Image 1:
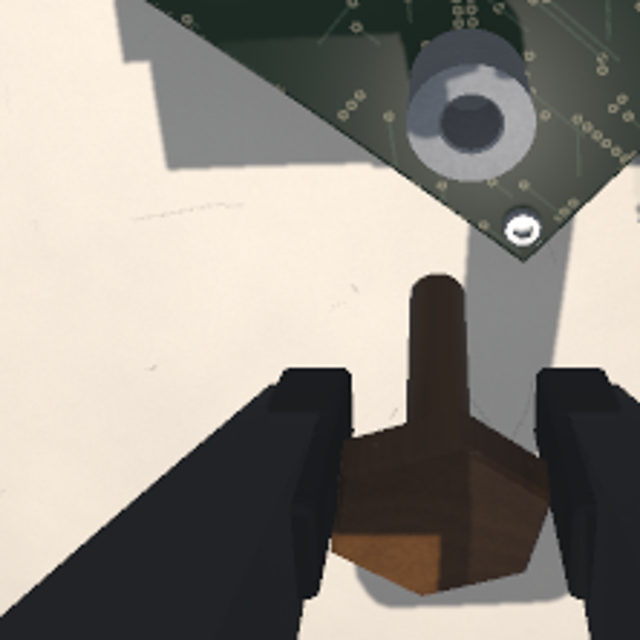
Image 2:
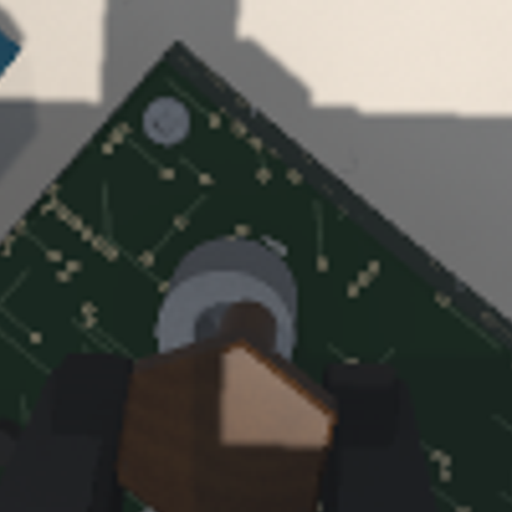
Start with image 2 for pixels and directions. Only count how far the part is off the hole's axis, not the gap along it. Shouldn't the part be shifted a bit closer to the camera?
No

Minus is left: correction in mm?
-2.4 mm
